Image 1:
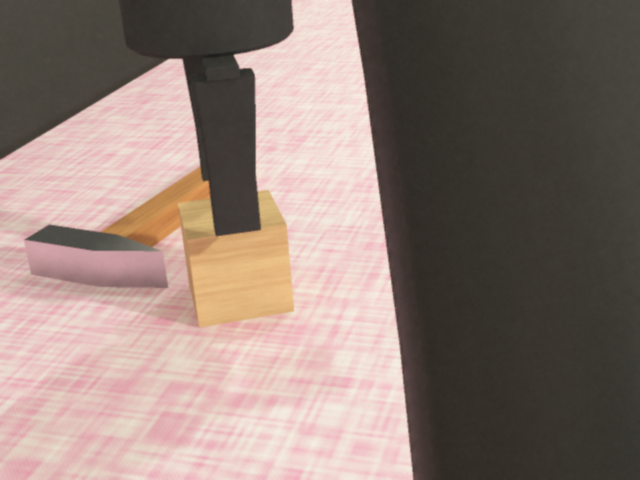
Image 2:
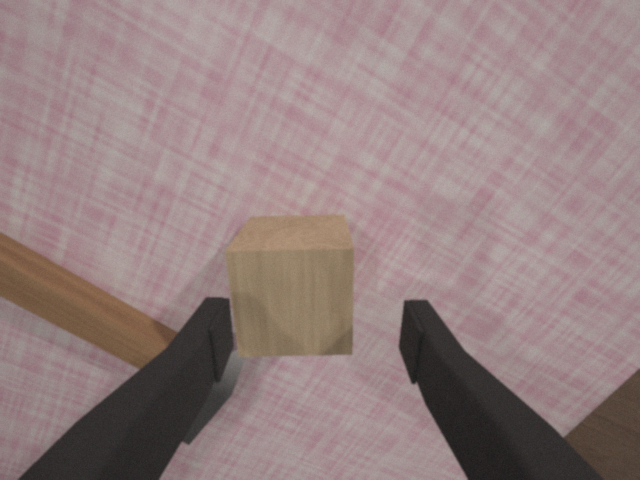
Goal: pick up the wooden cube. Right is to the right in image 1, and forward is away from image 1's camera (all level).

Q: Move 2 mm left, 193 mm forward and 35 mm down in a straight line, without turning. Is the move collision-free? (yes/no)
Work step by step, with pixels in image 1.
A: Path of the gripper's tip: (229, 200) to (254, 144)
Height above the table: 64 mm to 28 mm
After 64 mm, a finger hits the wooden cube at (265, 196).
Answer: no
